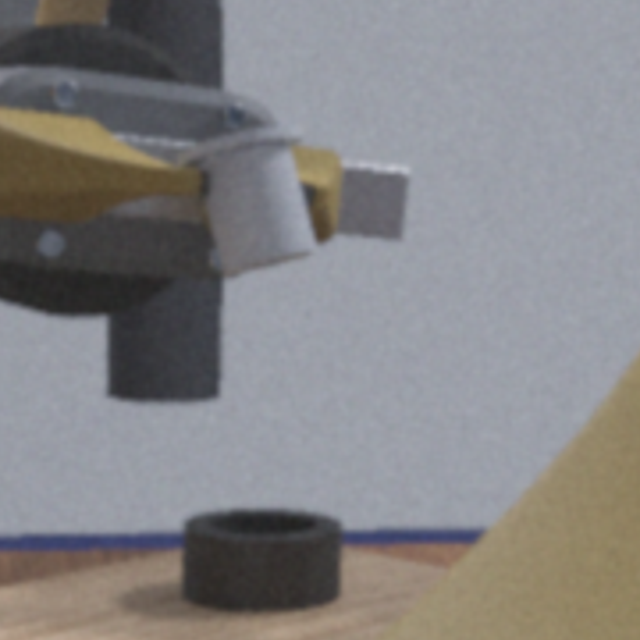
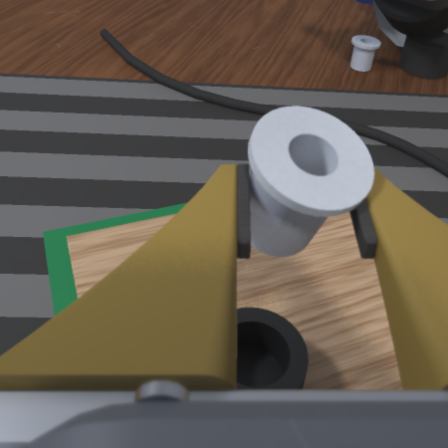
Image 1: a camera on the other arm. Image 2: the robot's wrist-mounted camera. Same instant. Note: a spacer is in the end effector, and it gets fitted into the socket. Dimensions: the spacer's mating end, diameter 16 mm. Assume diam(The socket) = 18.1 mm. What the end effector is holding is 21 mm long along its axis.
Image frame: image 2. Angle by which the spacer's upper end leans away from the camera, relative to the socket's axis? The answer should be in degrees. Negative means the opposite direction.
-13
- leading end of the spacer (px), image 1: (270, 262)
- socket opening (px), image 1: (263, 523)
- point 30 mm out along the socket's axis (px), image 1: (269, 350)
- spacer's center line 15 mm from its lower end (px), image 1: (248, 177)
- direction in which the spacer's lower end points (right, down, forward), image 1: [0.26, 0.97, -0.03]
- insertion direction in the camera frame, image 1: [-0.05, 1.00, 0.07]
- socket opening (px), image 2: (253, 352)
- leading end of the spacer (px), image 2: (274, 219)
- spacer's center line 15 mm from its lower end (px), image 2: (300, 176)
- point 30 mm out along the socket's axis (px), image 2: (266, 269)
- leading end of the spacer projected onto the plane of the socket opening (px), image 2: (253, 354)
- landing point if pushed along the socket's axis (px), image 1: (261, 523)

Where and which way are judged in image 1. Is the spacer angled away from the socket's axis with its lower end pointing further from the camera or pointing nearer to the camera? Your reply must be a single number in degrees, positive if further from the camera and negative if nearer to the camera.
-9
